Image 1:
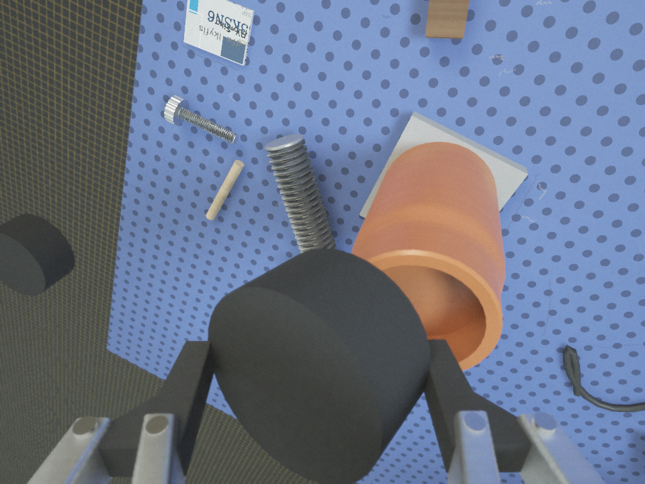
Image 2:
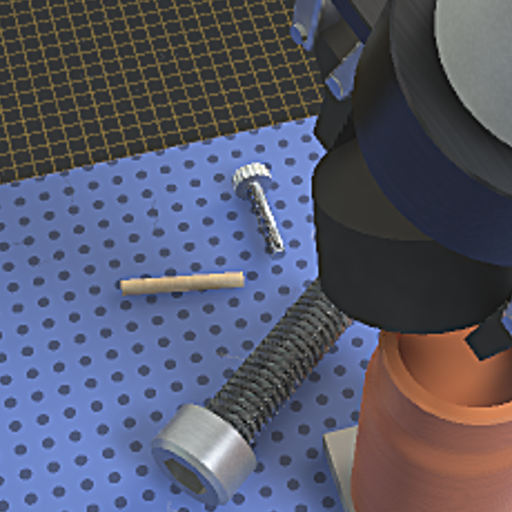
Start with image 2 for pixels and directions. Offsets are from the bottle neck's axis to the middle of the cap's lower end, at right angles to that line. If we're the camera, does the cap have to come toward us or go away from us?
toward us
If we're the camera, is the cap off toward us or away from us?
away from us
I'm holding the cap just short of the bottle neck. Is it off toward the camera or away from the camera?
It's off away from the camera.
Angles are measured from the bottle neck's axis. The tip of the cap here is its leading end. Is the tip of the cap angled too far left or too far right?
Too far right
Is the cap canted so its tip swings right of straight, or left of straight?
Right
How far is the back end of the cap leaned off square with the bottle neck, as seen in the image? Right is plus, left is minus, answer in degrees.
-10°
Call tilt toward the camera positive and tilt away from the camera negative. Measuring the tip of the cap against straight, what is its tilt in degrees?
+17°
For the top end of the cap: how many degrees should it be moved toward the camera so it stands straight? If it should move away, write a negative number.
+17°
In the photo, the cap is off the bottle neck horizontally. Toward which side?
The left side
